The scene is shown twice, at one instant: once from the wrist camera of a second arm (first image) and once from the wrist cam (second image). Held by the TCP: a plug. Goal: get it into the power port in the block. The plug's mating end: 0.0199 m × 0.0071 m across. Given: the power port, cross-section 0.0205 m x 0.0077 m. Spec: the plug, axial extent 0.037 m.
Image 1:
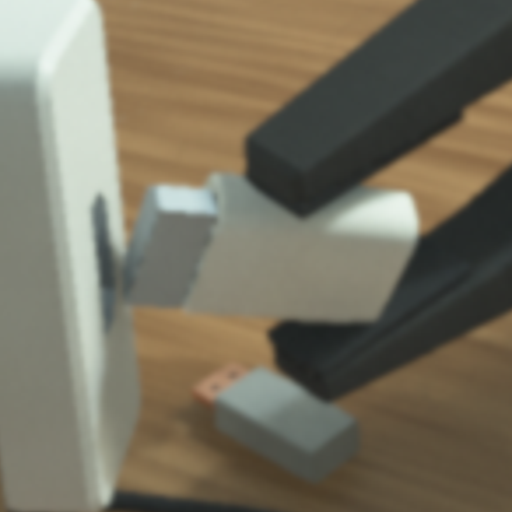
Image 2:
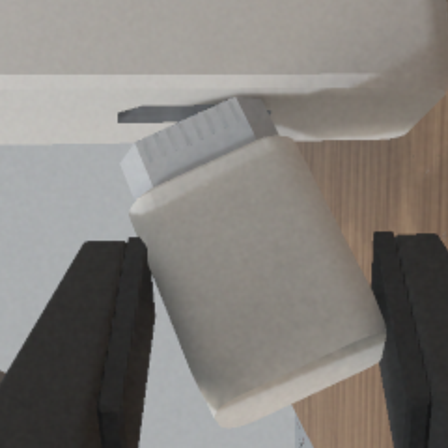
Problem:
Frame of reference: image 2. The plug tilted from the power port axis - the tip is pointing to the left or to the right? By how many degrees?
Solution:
Left, 17.9 degrees
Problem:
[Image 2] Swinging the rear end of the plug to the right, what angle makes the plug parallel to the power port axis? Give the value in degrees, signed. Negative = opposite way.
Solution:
-17.9
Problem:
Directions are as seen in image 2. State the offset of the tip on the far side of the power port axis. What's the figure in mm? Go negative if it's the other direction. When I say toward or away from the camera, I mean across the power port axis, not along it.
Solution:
-4
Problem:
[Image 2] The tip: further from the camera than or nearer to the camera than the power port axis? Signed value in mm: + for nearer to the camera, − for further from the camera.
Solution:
+4
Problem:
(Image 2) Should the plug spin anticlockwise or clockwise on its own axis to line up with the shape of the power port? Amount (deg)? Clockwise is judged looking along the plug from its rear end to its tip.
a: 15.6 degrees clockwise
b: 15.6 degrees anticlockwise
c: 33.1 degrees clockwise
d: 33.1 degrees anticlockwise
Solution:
a
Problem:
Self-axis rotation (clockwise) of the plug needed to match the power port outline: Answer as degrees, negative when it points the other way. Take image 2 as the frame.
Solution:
+15.6
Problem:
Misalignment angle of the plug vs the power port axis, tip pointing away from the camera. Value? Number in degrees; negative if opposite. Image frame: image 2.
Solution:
+20.4
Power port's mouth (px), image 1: [104, 260]
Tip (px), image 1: [138, 239]
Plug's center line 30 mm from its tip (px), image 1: [342, 254]
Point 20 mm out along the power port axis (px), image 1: [250, 265]
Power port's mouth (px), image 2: [195, 113]
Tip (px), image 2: [191, 132]
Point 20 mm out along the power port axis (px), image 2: [202, 261]
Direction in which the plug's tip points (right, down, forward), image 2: [-0.38, -0.79, 0.47]
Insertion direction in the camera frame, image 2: [-0.06, -0.98, 0.19]
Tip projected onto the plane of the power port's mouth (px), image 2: [190, 104]
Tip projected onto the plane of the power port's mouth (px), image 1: [111, 238]
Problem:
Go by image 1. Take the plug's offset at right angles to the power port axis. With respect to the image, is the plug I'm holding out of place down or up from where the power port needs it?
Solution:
up
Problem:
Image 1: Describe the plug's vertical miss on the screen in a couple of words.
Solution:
Too far up
